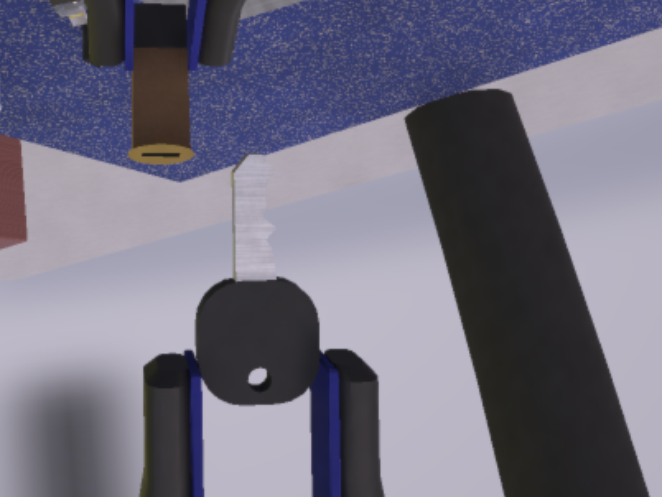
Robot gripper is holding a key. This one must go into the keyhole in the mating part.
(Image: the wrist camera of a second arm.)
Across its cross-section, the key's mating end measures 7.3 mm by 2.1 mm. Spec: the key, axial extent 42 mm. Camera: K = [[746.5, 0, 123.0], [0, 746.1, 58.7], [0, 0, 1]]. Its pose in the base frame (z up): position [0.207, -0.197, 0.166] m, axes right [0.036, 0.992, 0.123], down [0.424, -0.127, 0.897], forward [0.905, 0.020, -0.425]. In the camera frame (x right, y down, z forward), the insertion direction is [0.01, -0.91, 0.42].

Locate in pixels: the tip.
(253, 153)

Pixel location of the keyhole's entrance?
(160, 154)

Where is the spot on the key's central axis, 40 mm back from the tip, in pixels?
(258, 391)

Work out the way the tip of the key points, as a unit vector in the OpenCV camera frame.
[-0.02, -1.00, 0.02]

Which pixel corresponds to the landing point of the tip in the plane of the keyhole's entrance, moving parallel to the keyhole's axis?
(251, 117)

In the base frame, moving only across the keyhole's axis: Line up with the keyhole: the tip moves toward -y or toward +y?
-y

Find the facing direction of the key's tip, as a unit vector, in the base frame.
[-0.41, 0.11, -0.91]

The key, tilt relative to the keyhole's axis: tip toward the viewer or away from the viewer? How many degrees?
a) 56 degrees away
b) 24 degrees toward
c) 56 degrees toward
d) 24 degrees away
b

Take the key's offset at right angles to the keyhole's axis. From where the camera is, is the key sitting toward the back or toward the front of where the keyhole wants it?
front

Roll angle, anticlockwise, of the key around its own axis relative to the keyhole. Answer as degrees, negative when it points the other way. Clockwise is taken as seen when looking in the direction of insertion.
-2

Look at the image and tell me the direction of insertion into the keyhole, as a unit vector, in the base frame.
[0.00, 0.13, -0.99]
